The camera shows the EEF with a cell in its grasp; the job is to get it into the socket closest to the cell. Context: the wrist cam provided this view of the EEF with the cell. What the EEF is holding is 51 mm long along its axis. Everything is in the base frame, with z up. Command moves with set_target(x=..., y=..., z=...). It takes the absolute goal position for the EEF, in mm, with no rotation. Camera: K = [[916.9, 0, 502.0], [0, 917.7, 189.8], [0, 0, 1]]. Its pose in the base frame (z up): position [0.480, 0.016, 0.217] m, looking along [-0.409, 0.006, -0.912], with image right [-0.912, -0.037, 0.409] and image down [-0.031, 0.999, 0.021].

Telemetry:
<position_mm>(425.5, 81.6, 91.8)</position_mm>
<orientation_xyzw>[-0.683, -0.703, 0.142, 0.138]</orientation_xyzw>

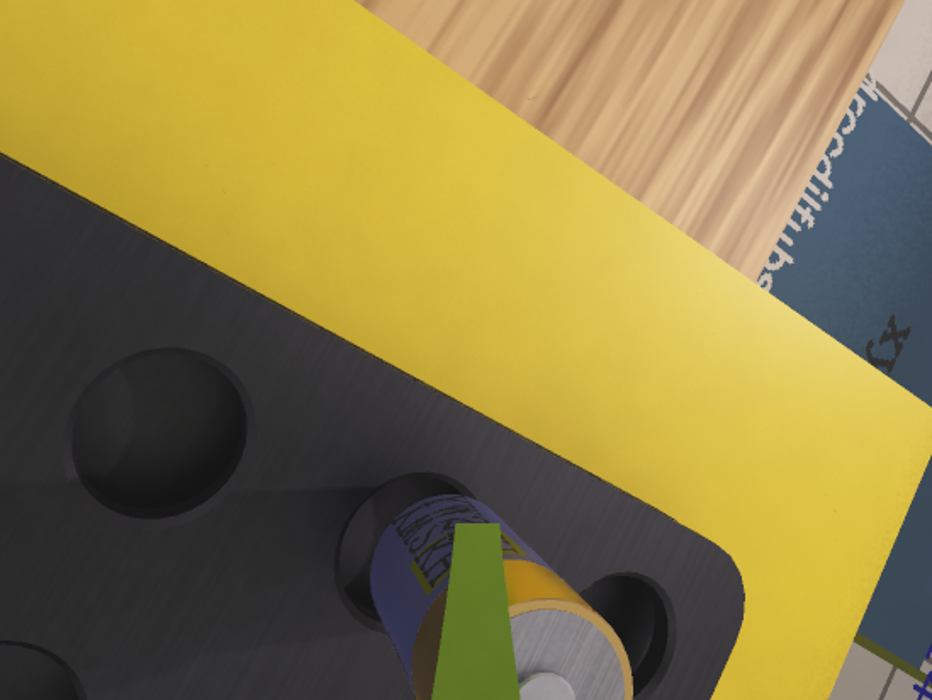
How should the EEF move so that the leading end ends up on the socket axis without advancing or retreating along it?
set_target(x=428.1, y=81.7, z=91.8)
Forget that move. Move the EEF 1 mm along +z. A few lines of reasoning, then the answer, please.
Now at (425.5, 81.6, 91.8)
Move by (0.0, 0.0, 1.0)
x: 425.5 + 0.0 = 425.5
y: 81.6 + 0.0 = 81.6
z: 91.8 + 1.0 = 92.8
Final answer: set_target(x=425.5, y=81.6, z=92.8)
